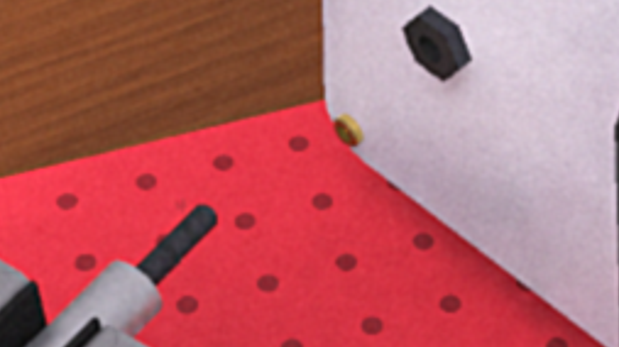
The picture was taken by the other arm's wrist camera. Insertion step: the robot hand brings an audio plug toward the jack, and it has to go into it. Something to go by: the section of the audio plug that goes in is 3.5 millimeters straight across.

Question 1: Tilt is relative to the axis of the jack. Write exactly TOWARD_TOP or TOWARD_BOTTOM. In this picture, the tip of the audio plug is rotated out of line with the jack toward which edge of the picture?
TOWARD_TOP
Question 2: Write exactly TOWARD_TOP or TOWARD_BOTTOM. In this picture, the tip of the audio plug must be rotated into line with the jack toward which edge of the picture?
TOWARD_BOTTOM
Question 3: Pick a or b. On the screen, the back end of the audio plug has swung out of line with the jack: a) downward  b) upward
a
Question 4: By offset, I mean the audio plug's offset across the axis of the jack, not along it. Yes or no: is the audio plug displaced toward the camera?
No
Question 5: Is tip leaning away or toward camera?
away
